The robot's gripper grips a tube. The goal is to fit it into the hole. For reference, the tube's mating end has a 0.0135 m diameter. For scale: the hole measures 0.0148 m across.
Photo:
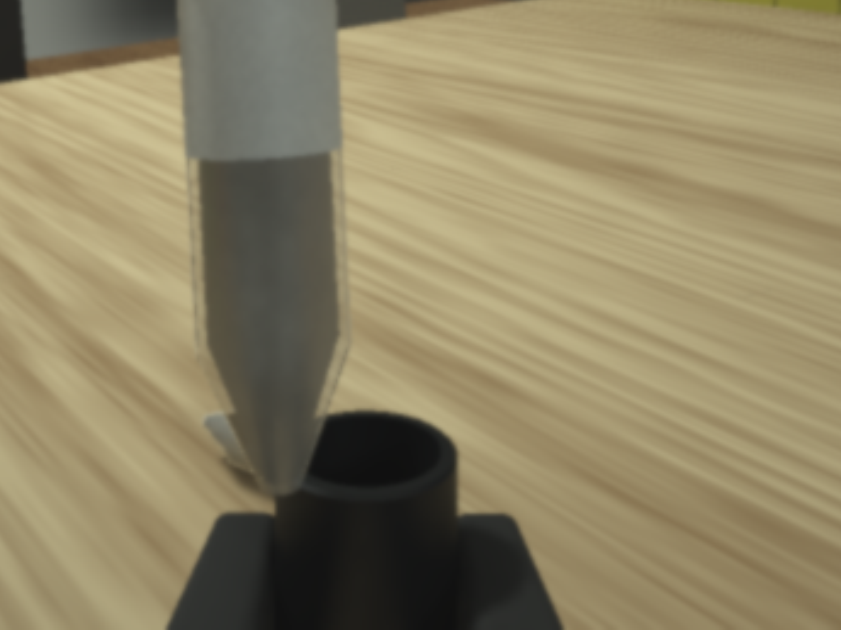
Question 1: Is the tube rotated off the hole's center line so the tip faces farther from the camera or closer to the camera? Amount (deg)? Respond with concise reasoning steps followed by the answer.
Tip at (280, 487)
30 mm back along its center line: (263, 139)
If it were straight, that would be at (280, 143)
The difference has a component of 6.0 px farther from the camera
At about 2.23 px/mm, that's 6.0 / 2.23 = 2.7 mm
Its back end leans asin(2.7 / 30) = 5° that way, so its tip points closer to the camera
=> Closer, 5°
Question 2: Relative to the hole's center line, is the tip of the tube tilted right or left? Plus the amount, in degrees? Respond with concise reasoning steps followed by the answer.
Tip at (280, 487)
30 mm back along its center line: (263, 139)
If it were straight, that would be at (280, 143)
The difference has a component of 18.0 px left
At about 11.8 px/mm, that's 18.0 / 11.8 = 1.5 mm
Its back end leans asin(1.5 / 30) = 3° that way, so its tip points right
=> Right, 3°
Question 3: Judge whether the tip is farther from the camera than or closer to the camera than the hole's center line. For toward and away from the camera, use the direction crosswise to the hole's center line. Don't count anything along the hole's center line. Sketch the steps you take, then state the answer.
Tip at (280, 487), hole at (366, 448)
Gap along the axis ≈ 2.7 mm
Pushed straight in, it lands at (280, 516)
Its miss has a component of 66.3 px closer to the camera
Scale that way ≈ 5.49 px/mm
Offset = 66.3 / 5.49 = 12.1 mm
=> Closer
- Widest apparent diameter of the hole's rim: 150 px
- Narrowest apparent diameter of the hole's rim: 72 px
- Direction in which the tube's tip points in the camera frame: [0.05, 1.00, 0.00]
